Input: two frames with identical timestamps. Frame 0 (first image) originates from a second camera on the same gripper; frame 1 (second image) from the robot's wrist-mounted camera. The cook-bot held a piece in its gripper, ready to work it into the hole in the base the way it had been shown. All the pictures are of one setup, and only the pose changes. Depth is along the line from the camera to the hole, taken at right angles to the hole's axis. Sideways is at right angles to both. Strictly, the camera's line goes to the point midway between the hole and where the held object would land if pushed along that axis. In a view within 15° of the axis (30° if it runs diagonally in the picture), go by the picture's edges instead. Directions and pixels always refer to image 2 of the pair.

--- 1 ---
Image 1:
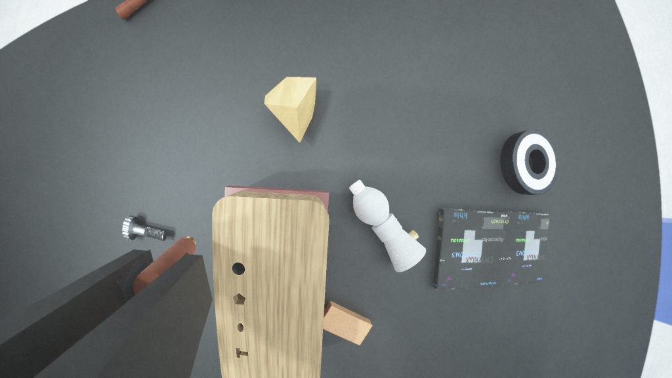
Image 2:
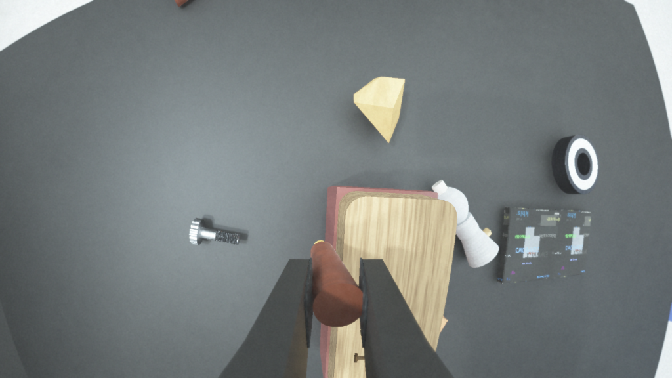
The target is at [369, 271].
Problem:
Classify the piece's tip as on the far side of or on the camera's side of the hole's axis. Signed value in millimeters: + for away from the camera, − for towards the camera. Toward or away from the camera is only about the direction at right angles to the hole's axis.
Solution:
-16
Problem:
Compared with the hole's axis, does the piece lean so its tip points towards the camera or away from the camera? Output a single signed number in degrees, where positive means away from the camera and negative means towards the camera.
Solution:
-8
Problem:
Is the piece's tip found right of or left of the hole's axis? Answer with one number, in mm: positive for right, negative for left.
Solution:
-12

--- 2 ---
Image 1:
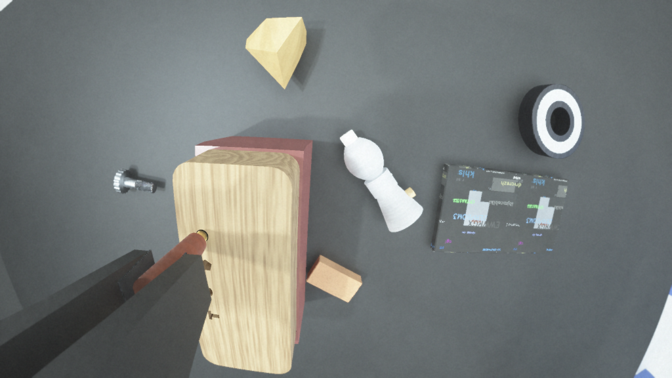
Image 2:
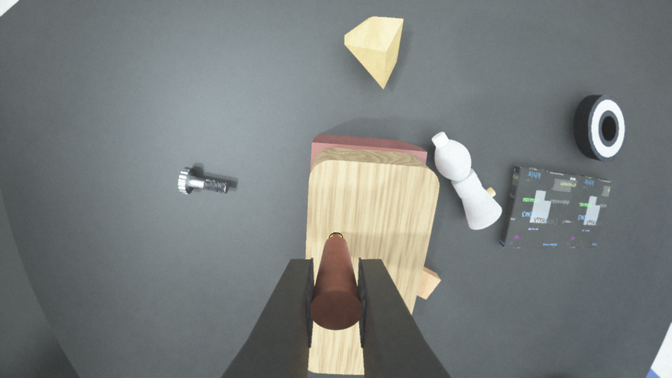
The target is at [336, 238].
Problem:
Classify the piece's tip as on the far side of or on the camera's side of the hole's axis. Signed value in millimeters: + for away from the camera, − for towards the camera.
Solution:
0
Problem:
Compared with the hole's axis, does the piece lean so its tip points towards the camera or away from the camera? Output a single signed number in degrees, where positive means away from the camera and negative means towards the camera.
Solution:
0
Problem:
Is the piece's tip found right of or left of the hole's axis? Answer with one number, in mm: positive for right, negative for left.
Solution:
0

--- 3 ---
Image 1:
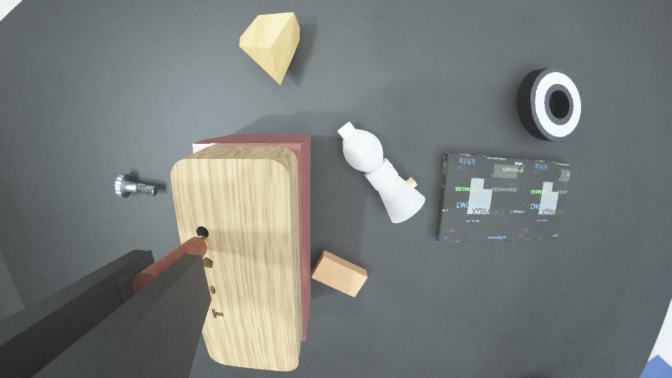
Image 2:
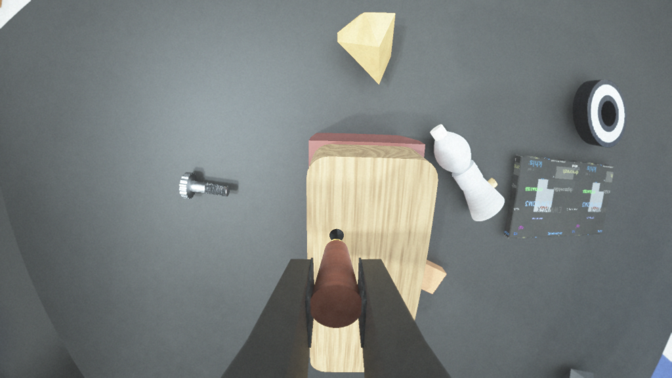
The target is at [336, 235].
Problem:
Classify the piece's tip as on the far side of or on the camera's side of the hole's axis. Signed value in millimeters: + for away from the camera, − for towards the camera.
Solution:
3
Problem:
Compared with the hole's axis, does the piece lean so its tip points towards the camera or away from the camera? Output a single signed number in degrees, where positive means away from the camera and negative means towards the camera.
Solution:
5
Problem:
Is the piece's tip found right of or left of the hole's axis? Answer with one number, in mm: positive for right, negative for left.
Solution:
0

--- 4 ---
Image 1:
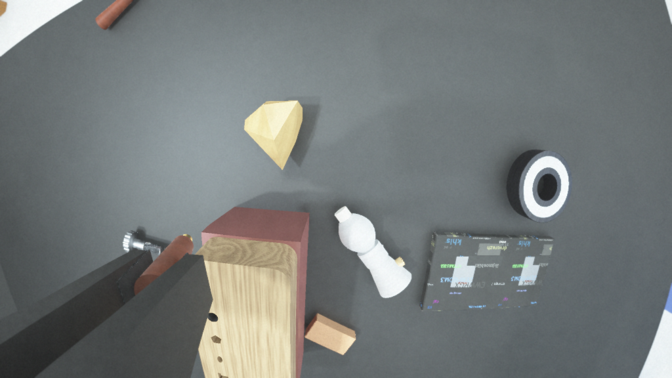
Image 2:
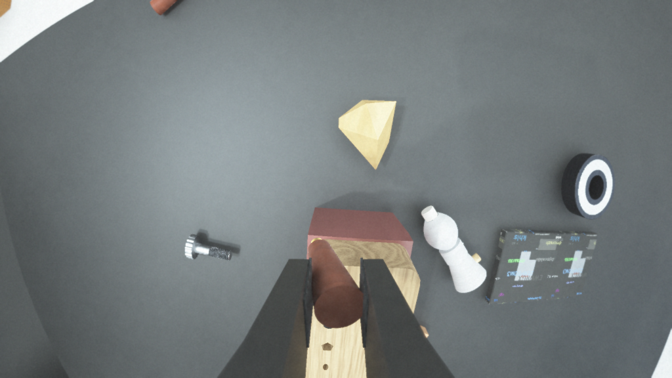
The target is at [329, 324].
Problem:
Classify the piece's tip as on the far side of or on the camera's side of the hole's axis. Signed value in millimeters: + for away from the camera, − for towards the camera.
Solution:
-34
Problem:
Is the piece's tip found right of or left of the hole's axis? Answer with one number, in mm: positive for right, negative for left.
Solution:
-6
